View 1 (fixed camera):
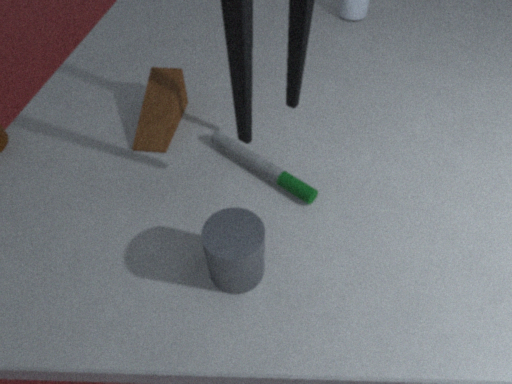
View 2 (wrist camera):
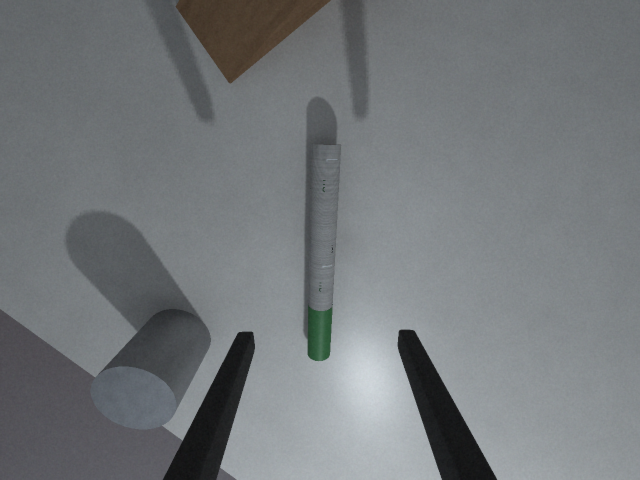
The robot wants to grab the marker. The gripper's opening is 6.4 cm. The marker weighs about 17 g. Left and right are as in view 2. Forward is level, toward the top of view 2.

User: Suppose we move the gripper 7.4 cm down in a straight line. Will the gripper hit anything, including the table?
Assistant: Yes
